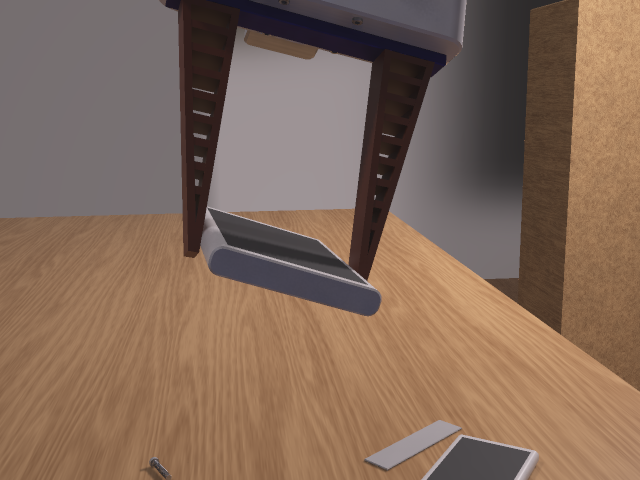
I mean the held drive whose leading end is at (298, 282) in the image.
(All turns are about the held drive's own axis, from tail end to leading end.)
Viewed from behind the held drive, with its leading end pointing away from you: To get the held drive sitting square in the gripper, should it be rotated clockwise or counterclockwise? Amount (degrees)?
Clockwise, 5 degrees

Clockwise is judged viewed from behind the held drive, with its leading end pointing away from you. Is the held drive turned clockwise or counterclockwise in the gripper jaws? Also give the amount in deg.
Counterclockwise, 5 degrees
